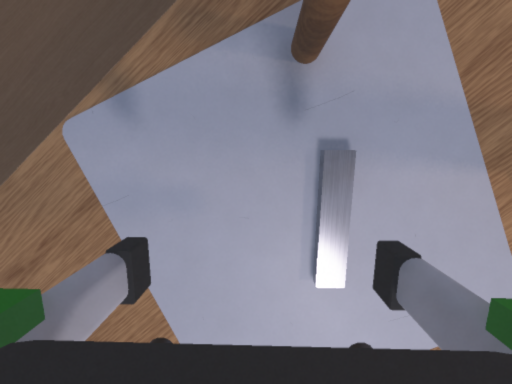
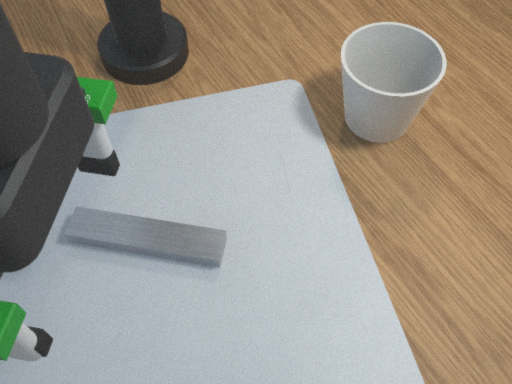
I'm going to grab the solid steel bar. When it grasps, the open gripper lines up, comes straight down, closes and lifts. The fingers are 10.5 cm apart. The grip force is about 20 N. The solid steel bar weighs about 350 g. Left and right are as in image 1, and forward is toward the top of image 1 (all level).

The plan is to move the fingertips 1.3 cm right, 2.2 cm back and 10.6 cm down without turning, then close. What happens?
A finger hits the solid steel bar on the way in.
